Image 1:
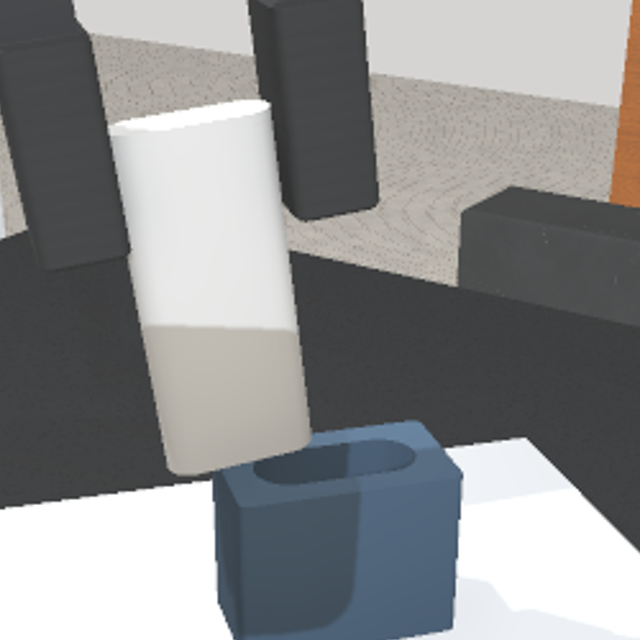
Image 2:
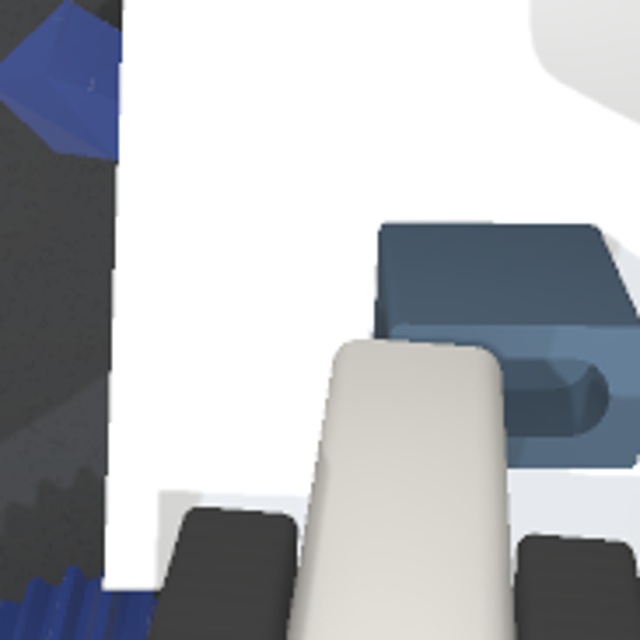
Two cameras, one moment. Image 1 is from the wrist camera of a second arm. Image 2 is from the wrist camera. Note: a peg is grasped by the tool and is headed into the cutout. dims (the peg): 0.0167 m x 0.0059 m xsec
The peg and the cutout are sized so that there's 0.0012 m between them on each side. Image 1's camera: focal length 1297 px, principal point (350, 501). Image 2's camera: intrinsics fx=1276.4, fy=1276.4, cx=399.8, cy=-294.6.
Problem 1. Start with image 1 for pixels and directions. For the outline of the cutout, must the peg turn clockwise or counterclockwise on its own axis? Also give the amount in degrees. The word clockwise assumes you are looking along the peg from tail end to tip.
0.0°
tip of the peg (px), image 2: (416, 371)
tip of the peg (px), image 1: (240, 451)
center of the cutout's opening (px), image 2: (515, 397)
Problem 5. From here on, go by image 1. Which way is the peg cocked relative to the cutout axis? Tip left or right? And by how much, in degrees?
right, 6.3°
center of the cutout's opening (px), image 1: (335, 461)
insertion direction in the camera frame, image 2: [-0.07, -0.09, 0.99]
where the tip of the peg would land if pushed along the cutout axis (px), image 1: (240, 459)
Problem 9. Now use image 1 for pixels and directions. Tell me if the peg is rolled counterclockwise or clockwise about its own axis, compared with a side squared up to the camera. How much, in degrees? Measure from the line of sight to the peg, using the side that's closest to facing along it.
counterclockwise, 9.6°
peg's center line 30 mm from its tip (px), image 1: (199, 193)
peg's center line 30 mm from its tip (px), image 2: (403, 613)
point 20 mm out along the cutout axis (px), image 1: (337, 294)
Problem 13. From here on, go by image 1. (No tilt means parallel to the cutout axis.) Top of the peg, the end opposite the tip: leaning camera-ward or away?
Camera-ward
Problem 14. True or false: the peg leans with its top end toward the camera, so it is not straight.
True
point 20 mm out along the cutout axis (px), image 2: (553, 546)
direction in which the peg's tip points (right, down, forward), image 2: [0.05, -0.08, 1.00]
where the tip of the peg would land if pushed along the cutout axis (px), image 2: (415, 364)
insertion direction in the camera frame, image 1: [-0.02, 0.87, 0.49]
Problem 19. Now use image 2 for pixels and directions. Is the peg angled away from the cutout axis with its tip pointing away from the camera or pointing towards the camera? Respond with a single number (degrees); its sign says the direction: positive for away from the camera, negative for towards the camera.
+1.5
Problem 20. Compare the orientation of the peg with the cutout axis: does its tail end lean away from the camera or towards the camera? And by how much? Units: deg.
towards, 1.5°
